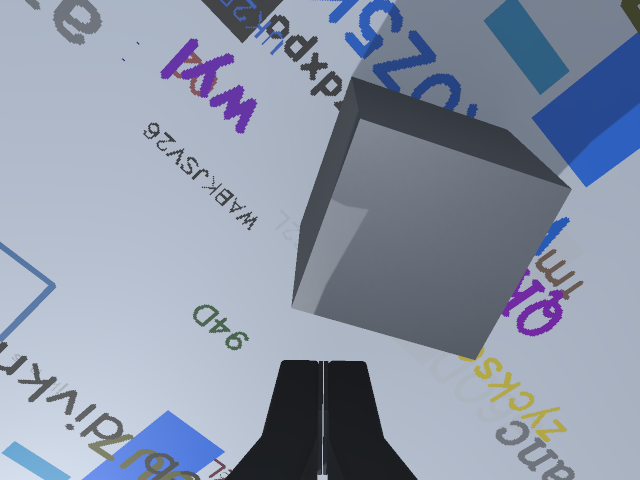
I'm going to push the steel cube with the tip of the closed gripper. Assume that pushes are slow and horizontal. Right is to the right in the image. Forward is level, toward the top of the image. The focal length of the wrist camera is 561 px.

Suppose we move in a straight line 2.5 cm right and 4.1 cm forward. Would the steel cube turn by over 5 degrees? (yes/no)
yes

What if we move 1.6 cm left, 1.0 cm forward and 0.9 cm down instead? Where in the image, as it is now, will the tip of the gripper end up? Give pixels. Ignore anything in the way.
(253, 327)
